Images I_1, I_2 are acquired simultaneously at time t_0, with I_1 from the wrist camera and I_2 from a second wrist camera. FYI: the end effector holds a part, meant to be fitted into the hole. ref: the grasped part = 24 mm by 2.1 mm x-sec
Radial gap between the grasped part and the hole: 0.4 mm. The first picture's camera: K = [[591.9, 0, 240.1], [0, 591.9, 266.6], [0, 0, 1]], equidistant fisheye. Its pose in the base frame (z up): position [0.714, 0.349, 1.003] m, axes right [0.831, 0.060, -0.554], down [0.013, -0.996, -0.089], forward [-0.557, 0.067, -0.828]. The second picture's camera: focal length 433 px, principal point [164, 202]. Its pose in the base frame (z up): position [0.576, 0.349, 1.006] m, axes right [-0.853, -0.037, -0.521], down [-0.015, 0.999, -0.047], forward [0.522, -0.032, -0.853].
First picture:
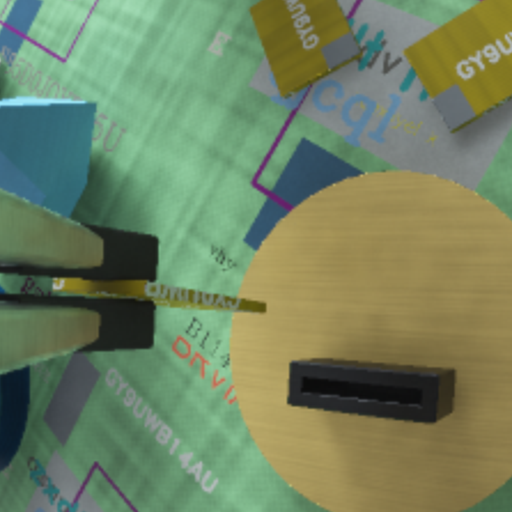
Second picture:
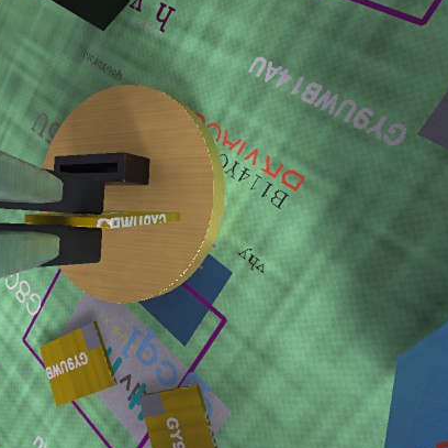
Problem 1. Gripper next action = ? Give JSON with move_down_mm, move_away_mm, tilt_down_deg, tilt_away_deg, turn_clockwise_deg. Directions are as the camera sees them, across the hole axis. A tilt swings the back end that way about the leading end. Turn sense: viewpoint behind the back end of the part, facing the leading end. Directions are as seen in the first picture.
{"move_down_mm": 18.4, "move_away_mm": -26.1, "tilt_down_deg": 4, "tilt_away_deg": -3, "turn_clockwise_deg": 0}
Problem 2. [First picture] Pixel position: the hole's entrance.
[358, 391]
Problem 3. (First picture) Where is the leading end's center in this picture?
[217, 305]
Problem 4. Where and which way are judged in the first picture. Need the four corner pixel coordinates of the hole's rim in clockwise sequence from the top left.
[301, 377], [421, 390], [420, 406], [300, 391]
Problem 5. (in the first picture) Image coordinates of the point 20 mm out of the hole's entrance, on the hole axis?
[311, 403]
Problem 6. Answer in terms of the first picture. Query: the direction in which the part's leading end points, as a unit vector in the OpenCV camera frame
[0.59, 0.15, 0.79]
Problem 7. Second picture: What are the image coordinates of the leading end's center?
[142, 215]
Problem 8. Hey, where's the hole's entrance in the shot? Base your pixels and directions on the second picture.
[86, 168]
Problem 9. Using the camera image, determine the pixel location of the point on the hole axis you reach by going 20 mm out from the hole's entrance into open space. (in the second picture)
[40, 160]
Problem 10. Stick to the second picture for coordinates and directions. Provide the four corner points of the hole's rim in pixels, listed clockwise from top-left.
[59, 164], [117, 162], [116, 171], [59, 173]
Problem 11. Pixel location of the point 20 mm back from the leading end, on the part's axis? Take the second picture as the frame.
[98, 218]
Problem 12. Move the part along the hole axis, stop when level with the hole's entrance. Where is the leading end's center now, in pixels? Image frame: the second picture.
[157, 215]
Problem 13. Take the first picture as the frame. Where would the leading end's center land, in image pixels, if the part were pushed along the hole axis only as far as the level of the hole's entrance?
[239, 306]
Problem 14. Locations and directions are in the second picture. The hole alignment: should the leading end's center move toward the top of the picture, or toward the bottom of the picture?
Up
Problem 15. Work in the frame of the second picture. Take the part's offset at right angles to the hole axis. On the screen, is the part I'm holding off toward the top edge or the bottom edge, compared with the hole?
bottom
